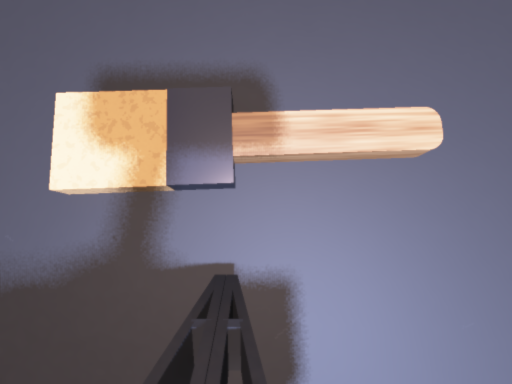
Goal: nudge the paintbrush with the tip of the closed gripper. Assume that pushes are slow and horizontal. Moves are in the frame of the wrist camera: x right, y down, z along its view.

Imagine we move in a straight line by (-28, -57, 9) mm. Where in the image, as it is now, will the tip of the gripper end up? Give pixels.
(161, 140)

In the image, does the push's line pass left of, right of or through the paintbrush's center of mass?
Left of it

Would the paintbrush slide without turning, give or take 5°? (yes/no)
no
